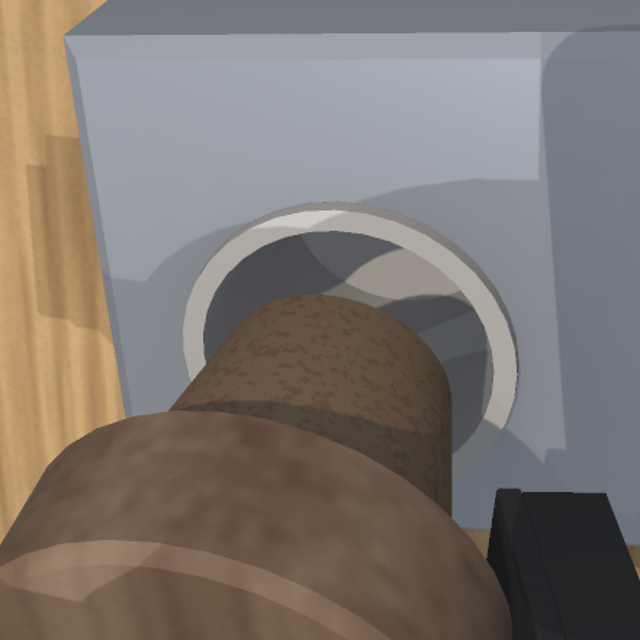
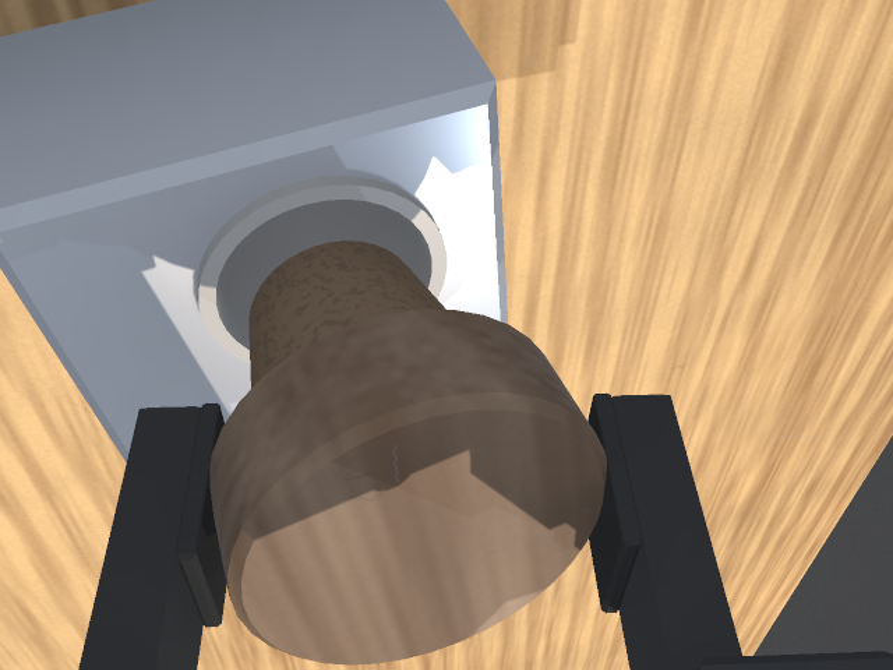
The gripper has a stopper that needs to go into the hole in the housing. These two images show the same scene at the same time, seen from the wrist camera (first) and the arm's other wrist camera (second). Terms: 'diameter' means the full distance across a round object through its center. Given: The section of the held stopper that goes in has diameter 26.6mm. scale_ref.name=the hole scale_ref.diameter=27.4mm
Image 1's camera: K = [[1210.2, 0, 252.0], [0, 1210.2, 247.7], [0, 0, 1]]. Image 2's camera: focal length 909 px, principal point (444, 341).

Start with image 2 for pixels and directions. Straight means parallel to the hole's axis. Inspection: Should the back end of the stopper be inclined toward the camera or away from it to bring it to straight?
The back end should be inclined 7° away from the camera.
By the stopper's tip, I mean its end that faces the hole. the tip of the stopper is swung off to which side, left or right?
left
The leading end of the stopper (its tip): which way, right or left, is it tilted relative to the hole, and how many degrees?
Left, 3°
